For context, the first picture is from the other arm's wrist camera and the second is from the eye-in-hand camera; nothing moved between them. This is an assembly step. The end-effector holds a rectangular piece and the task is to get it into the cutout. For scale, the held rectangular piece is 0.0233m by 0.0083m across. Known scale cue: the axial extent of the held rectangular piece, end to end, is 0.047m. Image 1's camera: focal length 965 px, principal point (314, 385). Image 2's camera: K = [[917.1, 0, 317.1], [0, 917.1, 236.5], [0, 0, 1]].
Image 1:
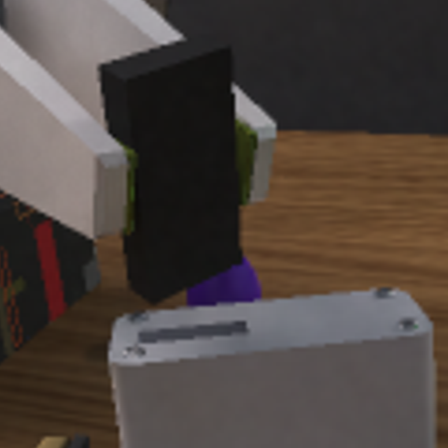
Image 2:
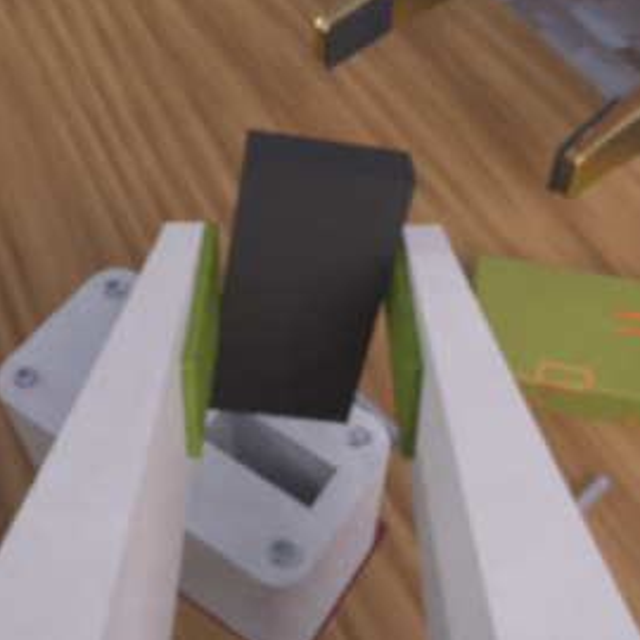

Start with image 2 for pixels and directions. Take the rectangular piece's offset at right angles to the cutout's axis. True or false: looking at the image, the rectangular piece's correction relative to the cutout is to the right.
False
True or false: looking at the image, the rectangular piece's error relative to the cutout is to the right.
True
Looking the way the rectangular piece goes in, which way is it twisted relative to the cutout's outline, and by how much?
Counterclockwise, 34°
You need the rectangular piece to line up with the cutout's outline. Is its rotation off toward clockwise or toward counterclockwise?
It's off toward counterclockwise.
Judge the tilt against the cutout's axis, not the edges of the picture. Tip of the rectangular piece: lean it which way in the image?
Right
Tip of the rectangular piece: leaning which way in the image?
Left
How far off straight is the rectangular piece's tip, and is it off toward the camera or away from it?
16°, toward the camera
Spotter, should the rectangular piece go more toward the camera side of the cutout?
Yes
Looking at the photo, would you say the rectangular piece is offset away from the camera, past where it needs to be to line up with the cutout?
Yes
